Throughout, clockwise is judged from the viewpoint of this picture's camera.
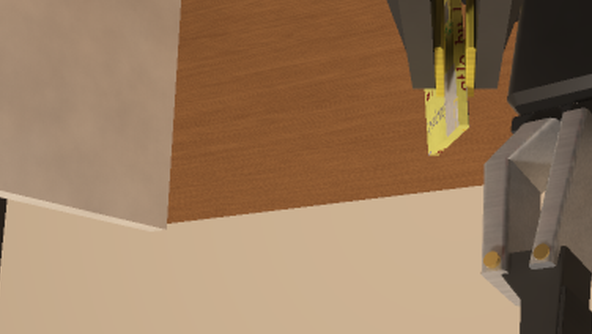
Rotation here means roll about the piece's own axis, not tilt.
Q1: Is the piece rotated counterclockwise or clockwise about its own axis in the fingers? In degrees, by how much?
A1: Counterclockwise, 3.6°
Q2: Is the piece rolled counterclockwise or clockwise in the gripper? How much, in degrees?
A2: Counterclockwise, 3.6°
